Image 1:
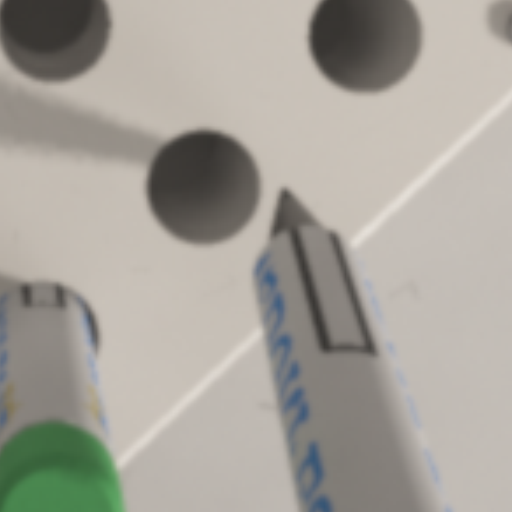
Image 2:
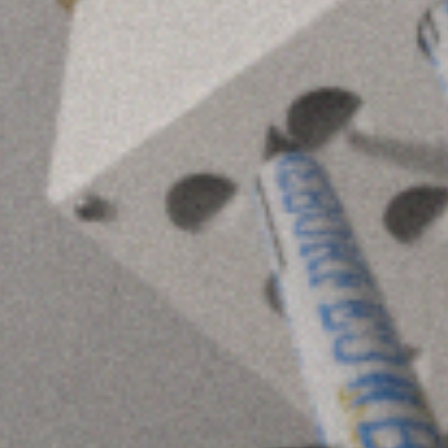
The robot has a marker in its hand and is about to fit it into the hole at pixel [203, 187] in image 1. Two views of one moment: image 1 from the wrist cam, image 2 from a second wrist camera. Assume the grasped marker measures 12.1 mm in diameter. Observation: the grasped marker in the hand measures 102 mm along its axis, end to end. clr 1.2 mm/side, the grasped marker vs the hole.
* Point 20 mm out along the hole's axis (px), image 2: (342, 201)
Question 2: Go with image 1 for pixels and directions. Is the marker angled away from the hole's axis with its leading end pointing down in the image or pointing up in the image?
Up
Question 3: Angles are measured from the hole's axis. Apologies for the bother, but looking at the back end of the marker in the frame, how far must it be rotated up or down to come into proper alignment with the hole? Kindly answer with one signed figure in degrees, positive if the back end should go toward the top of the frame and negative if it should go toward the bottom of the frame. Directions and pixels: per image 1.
+14°
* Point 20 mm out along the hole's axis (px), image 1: (226, 218)
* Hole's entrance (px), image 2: (327, 121)
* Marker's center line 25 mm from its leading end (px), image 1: (310, 286)
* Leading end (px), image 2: (270, 127)
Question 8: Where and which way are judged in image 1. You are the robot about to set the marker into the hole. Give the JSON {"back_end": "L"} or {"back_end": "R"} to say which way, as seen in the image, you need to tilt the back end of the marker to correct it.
{"back_end": "R"}
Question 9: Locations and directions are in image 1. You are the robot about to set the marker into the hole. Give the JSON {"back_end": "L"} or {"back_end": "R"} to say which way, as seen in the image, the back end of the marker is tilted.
{"back_end": "L"}
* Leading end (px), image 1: (284, 192)
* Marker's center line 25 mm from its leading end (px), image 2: (295, 197)
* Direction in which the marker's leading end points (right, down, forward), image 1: [0.04, -0.25, 0.97]
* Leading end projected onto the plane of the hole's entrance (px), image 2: (269, 119)
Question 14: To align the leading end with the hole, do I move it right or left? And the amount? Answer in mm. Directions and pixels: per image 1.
9.7 mm left
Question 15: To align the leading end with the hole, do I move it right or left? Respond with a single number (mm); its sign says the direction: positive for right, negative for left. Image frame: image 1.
-9.7
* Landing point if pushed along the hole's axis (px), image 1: (281, 189)
